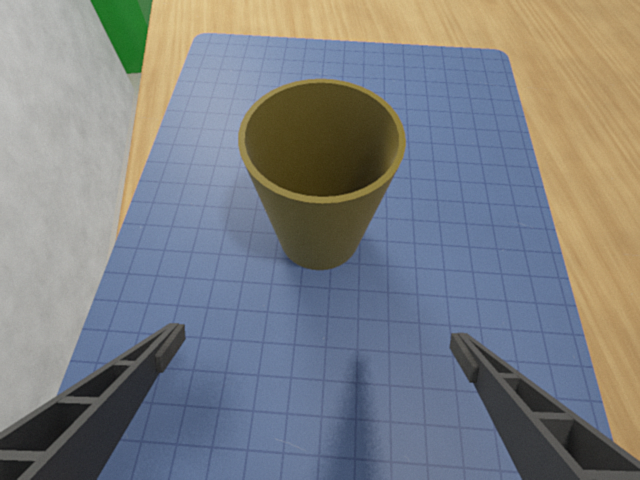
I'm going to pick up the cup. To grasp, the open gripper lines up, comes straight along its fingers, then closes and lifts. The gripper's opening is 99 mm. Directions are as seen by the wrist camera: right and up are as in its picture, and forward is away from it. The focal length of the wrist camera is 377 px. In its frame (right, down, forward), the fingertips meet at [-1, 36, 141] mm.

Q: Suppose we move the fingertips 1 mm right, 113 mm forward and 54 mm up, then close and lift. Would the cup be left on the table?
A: No
